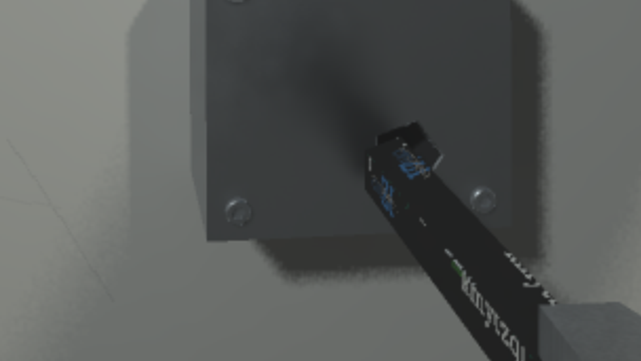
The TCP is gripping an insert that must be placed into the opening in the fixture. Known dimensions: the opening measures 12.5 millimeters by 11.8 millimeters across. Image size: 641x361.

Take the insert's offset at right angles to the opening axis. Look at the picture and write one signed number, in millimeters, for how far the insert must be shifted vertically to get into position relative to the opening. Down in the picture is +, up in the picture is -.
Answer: -0.8 mm

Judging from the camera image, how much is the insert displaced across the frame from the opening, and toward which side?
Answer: 3.9 mm toward the left

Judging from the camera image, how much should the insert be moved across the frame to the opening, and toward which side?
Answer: 3.9 mm toward the right

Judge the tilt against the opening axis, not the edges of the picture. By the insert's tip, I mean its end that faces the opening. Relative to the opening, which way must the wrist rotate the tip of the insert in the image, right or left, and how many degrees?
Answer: Right, 2 degrees
